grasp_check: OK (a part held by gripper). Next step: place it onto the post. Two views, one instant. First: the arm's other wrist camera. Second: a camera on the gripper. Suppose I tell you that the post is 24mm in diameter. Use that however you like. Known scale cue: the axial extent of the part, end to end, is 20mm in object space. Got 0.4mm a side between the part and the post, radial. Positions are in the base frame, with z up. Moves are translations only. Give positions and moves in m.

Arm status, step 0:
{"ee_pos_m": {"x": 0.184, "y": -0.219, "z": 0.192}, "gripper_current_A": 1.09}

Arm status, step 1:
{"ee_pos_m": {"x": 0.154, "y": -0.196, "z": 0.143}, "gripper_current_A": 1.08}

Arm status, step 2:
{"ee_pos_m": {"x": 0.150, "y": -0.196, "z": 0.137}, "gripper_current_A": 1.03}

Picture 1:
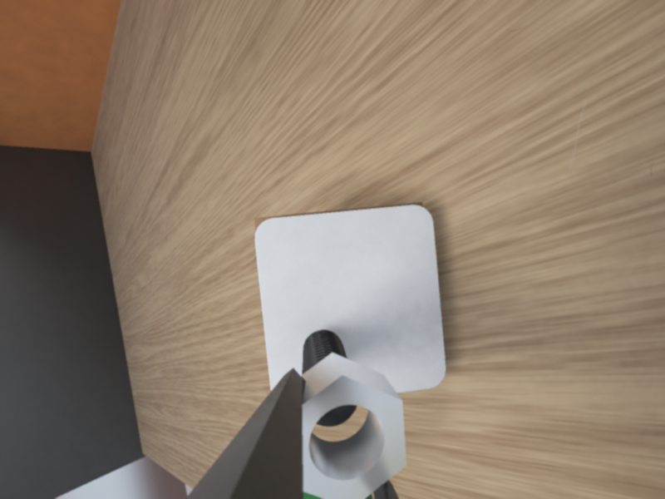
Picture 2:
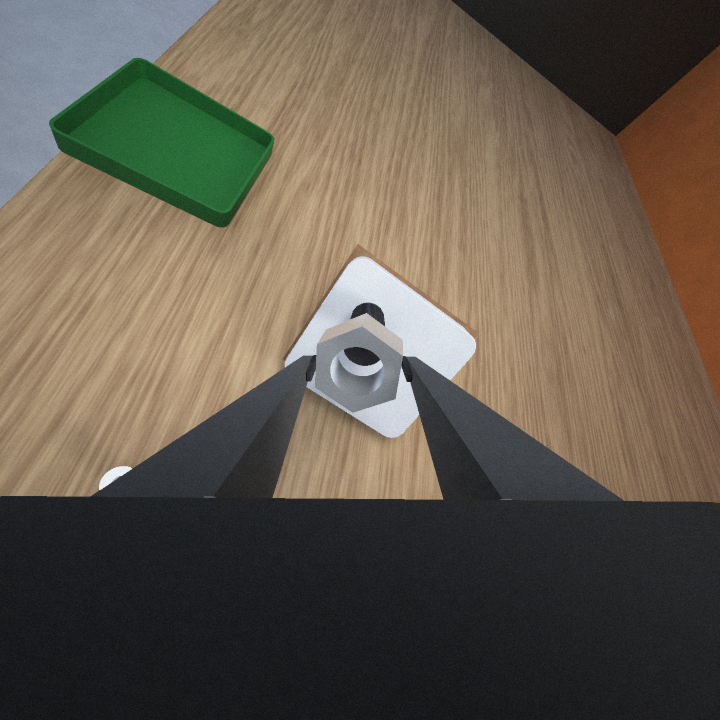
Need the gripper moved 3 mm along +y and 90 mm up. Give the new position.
{"x": 0.150, "y": -0.193, "z": 0.227}
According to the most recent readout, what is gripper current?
1.03 A
